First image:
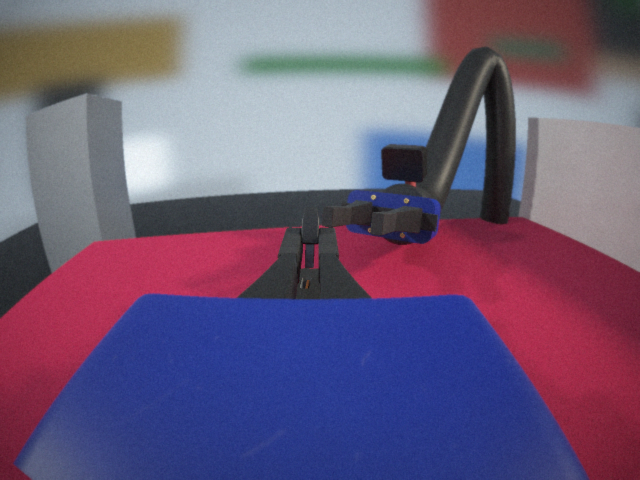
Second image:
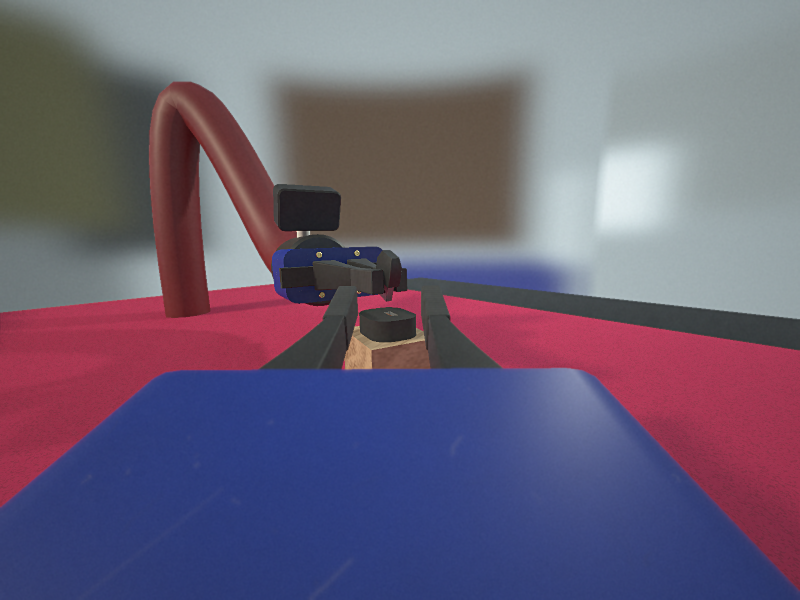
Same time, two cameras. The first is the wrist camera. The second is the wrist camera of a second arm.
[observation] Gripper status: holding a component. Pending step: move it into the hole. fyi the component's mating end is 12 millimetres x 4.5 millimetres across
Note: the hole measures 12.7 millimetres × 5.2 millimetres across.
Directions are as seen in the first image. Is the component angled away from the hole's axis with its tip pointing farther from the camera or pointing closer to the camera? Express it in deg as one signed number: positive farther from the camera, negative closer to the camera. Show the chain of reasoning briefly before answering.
If it were straight, the component would be seen about 65° from end-on
It's seen about 86° from end-on
Its upper end leans 86 - 65 = 21° farther from the camera, so its tip points closer to the camera
Answer: -21
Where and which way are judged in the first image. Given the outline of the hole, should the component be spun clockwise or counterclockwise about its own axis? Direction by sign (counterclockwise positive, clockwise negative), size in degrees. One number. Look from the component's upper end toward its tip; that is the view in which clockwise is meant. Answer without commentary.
-4
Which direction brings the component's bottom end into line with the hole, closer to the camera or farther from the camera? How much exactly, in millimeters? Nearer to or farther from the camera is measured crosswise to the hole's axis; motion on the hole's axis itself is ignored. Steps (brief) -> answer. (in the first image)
The first image: tip at (309, 267), hole at (305, 282)
The second image: tip at (384, 296), hole at (390, 313)
Let g be the gap along the axis, d the offset away from the first image's camera, and s the offset to the right in the first image
s ≈ 2.2 mm
In the first image it looks 8.1 mm out along the axis: 0.88 g + 0.48 d = 8.1
In the second image it looks 11.2 mm out along the axis: 0.97 g - 0.19 d - 0.12 s = 11.2
Solving: g = 11.1 mm, d = -3.5 mm
Answer: farther, 3.5 mm
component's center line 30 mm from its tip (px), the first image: (311, 210)
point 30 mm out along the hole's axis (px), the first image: (304, 230)
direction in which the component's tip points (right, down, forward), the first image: [-0.03, 1.00, -0.03]
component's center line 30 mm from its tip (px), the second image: (390, 255)
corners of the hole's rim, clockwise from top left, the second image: (383, 312), (390, 311), (398, 315), (391, 316)
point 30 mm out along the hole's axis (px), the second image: (389, 268)
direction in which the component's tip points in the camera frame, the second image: [-0.14, 0.85, 0.50]
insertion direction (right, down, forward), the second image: [0.02, 0.98, 0.19]
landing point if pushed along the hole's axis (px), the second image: (385, 313)
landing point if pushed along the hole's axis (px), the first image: (309, 285)
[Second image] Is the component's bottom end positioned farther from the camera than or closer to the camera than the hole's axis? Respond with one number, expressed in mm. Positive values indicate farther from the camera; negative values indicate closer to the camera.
1.8
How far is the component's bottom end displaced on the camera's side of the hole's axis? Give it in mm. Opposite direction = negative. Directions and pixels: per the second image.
-1.8
